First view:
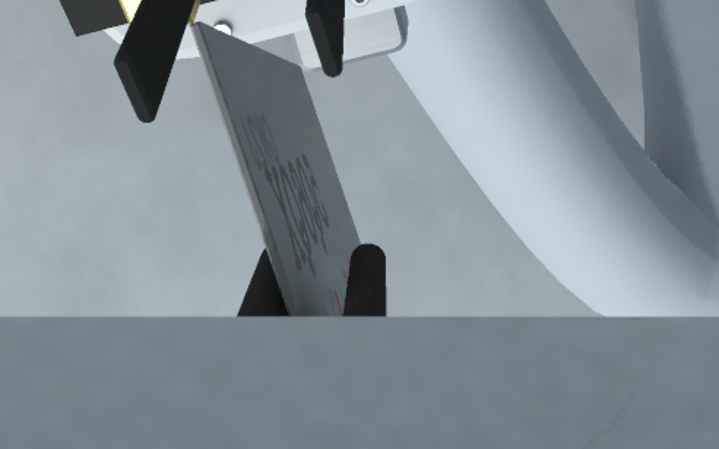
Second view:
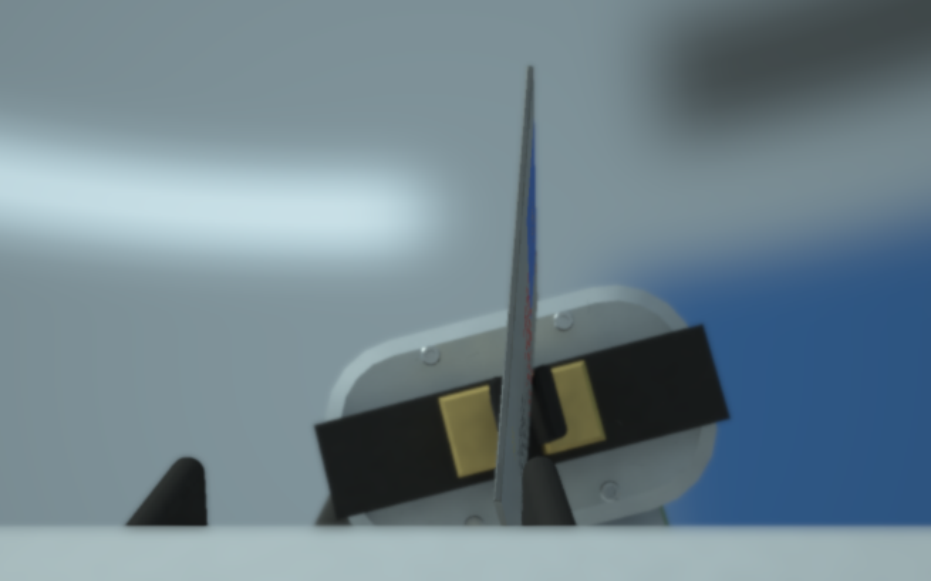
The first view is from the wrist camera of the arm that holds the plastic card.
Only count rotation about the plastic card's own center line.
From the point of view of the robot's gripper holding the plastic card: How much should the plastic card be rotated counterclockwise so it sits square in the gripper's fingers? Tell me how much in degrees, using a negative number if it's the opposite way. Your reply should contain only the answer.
-19
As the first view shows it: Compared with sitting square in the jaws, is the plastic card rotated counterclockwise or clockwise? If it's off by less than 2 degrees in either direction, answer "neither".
Counterclockwise
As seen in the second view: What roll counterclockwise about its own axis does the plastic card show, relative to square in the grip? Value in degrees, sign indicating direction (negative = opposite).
-19
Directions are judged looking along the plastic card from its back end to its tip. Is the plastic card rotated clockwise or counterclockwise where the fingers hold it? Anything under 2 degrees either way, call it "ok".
Counterclockwise
